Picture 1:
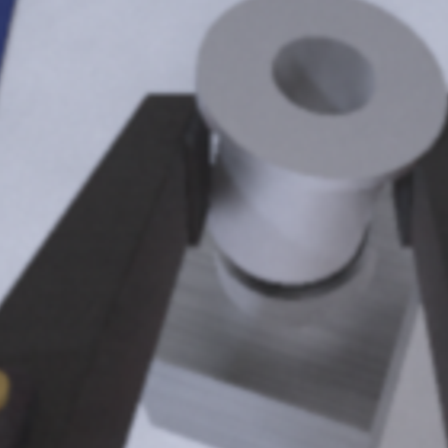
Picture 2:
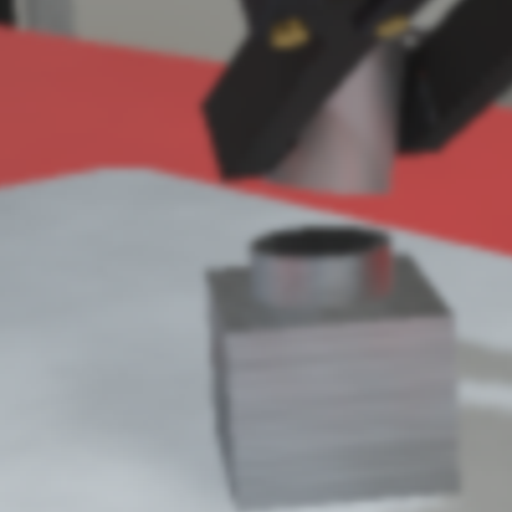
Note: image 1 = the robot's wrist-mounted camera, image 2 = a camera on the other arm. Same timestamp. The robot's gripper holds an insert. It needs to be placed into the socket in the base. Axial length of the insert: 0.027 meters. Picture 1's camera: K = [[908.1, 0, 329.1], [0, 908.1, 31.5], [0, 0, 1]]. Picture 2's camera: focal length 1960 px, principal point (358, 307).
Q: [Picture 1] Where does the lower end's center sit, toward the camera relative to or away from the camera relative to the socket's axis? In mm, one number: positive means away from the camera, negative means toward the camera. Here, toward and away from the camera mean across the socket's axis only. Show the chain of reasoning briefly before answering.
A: Picture 1: lower end at (286, 211), socket at (294, 223)
Picture 2: lower end at (325, 186), socket at (320, 241)
Let g be the gap along the axis, d the offset away from picture 1's camera, and s the offset to the right in picture 1
s ≈ -1.0 mm
In picture 1 it looks 1.6 mm out along the axis: 0.52 g + 0.86 d + 0.01 s = 1.6
In picture 2 it looks 9.0 mm out along the axis: 0.97 g + 0.21 d + 0.12 s = 9.0
Solving: g = 10.4 mm, d = -4.4 mm
=> -4.4
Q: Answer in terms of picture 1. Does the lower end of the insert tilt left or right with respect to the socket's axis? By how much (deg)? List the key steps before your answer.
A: Lower end at (286, 211)
20 mm back along its center line: (313, 115)
If it were straight, that would be at (280, 119)
The difference has a component of 32.5 px right
At about 8.55 px/mm, that's 32.5 / 8.55 = 3.8 mm
Its top leans asin(3.8 / 20) = 11° that way, so its lower end points left
=> 11° left
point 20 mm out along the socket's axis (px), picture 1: (290, 140)
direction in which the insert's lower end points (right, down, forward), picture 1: [-0.19, 0.70, 0.69]
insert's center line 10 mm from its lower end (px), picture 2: (332, 125)
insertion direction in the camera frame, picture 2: [0.04, 0.96, 0.27]
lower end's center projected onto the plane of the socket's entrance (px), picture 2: (328, 247)
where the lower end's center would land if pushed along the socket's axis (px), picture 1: (289, 250)
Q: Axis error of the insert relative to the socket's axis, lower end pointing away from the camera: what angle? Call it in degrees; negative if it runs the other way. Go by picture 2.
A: -7
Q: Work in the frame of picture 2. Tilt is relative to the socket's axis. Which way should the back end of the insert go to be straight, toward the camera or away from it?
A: Toward the camera, by 7°.
